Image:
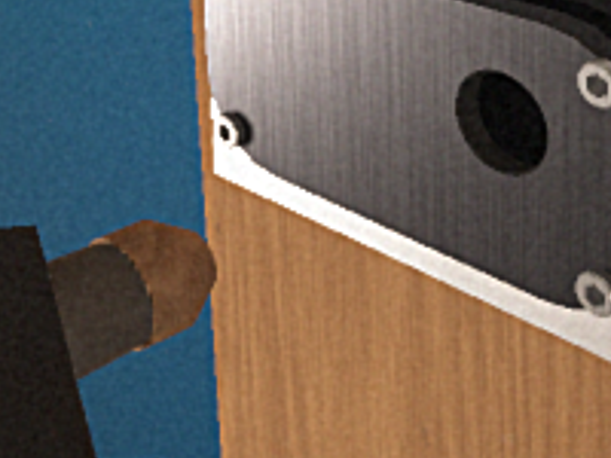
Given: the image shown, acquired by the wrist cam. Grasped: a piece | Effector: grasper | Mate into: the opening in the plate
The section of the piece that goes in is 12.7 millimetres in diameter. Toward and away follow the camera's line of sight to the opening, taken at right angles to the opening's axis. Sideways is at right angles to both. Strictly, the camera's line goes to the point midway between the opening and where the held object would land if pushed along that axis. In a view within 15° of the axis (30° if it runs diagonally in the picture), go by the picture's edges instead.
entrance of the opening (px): x=500, y=122
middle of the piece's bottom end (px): x=196, y=259
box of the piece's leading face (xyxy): [175, 229, 217, 289]
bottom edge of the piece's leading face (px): x=209, y=288
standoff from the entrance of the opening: 52.4 mm
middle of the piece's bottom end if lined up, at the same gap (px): x=196, y=259
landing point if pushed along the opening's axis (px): x=500, y=122
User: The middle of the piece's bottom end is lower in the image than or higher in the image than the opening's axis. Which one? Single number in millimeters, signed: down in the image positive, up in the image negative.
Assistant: 0.0
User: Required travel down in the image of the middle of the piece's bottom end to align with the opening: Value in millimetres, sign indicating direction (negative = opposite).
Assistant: 0.0
